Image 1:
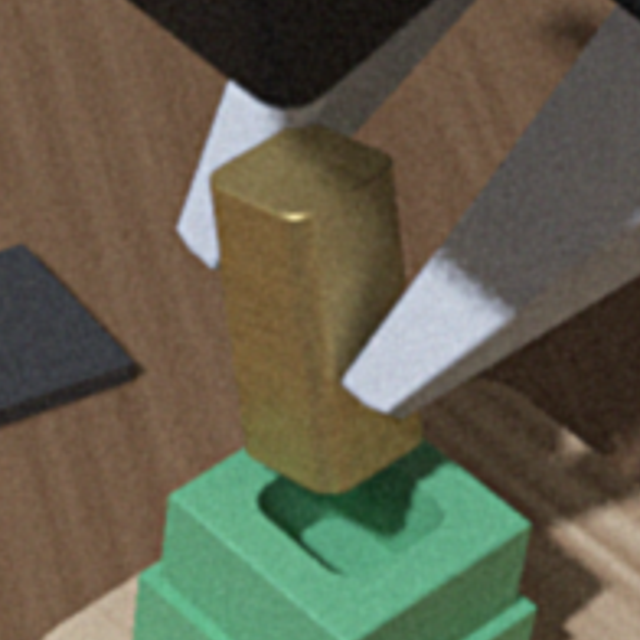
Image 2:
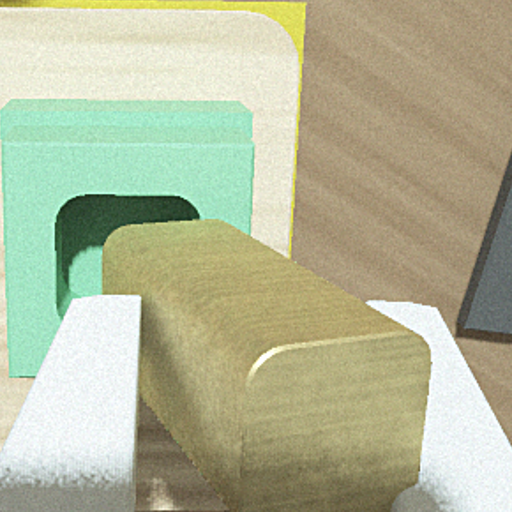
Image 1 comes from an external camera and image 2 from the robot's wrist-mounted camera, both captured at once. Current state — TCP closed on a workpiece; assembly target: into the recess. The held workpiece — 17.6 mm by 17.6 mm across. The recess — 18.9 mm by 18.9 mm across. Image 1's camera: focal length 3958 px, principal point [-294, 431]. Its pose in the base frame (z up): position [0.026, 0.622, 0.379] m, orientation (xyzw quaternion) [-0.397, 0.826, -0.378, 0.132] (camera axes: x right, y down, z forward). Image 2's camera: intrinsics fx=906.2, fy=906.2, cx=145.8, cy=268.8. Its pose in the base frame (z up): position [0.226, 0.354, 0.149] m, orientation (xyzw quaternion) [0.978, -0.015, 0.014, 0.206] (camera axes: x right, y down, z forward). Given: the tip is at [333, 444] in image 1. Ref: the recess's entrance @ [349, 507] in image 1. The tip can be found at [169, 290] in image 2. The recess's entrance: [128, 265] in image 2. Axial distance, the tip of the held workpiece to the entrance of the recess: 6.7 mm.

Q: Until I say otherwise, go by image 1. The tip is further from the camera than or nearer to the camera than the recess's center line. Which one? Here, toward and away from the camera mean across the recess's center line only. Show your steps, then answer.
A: Image 1: tip at [333, 444], recess at [349, 507]
Image 2: tip at [169, 290], recess at [128, 265]
Let g be the gap along the axis, d the offset away from image 1's camera, and s the offset to the right in image 1
s ≈ -3.2 mm
In image 1 it looks 7.5 mm out along the axis: 0.67 g + 0.74 d = 7.5
In image 2 it looks 4.9 mm across the axis (right is positive): 0.58 d - 0.81 s = 4.9
Solving: g = 6.8 mm, d = 4.0 mm
So: further
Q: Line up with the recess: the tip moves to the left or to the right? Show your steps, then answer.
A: Tip at [333, 444], recess at [349, 507]
Gap along the axis ≈ 6.7 mm
Pushed straight in, it lands at [328, 480]
Its miss has a component of 25.5 px to the left
Scale that way ≈ 8.04 px/mm
Offset = 25.5 / 8.04 = 3.2 mm
So: right
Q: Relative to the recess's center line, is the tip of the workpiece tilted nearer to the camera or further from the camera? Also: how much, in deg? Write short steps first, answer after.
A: If it were straight, the workpiece would be seen about 43° from end-on
It's seen about 55° from end-on
Its back end leans 55 - 43 = 12° further from the camera, so its tip points nearer to the camera
So: nearer, 12°
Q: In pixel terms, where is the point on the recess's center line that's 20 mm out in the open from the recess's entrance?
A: [367, 398]
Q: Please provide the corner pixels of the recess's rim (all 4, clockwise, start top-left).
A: [243, 499], [350, 429], [457, 516], [348, 588]
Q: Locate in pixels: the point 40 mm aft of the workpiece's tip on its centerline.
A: [299, 170]
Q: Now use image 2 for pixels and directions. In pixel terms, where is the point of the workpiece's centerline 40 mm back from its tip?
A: [336, 435]
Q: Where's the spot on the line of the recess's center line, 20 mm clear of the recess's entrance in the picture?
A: [131, 317]
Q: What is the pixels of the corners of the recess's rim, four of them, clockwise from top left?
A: [54, 194], [202, 195], [198, 333], [56, 333]
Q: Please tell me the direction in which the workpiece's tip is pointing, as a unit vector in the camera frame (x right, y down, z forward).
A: [-0.33, -0.28, 0.90]
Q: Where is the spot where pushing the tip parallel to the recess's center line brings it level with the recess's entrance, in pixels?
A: [166, 274]
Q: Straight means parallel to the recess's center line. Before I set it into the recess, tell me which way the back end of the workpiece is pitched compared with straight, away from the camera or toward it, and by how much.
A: Away from the camera by 3°
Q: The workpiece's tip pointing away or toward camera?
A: toward
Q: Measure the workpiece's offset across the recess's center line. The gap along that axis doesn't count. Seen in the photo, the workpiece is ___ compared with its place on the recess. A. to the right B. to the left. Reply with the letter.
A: A
